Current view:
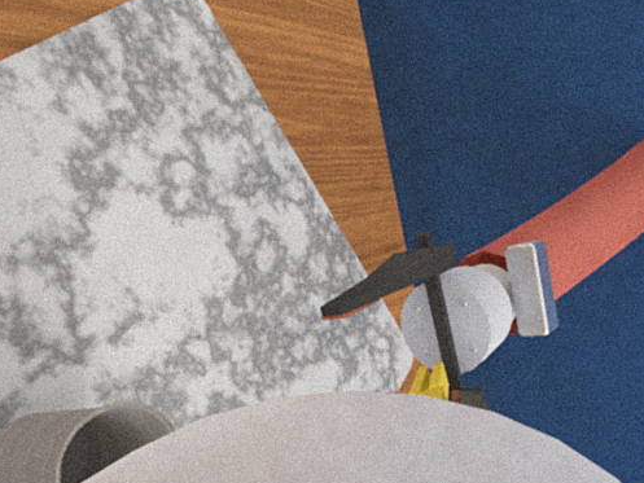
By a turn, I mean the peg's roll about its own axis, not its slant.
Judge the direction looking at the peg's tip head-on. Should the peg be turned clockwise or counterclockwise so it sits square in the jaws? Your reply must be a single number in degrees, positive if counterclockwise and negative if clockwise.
14
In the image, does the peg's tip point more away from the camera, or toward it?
Away
